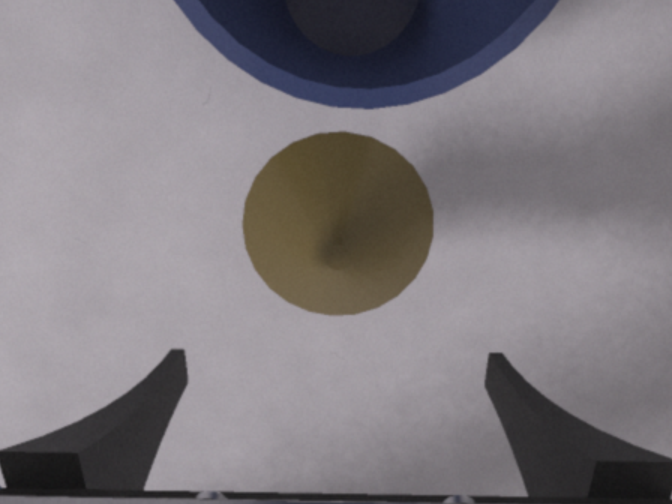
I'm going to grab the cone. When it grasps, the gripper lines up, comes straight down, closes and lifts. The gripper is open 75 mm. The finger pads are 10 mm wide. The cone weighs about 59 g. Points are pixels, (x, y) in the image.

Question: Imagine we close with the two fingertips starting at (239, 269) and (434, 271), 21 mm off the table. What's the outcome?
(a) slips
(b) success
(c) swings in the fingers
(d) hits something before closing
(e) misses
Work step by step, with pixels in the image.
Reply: Way in: clear.
The fingers overlap it by 12 mm from their tips.
They meet a corner or a slope.
That's too steep for friction to hold.
Answer: a
